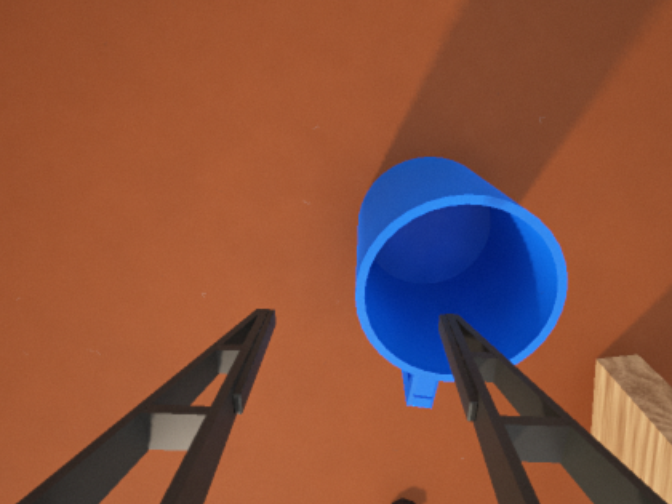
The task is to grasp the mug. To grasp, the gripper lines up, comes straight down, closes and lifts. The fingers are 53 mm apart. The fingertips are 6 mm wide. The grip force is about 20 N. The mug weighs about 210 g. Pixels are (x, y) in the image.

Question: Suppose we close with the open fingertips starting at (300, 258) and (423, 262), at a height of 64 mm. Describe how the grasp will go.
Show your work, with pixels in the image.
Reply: Way in: clear.
The fingers overlap it by 21 mm from their tips.
Width at the pads: 3 mm
Once gripped, the pads press on it head-on.
Weight: about 210 g
Center of mass: (434, 258), 38 mm horizontally from the middle of where it's gripped
The pads can hold that.
Answer: It's held firmly, and lifts cleanly.
